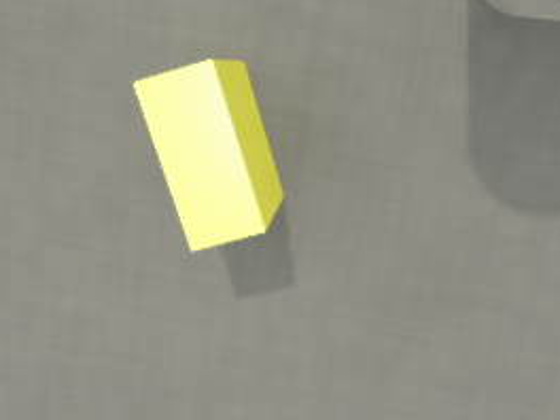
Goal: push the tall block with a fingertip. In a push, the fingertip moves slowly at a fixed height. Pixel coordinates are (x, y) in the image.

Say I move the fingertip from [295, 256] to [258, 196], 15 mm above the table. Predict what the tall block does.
It slides along with almost no turn.
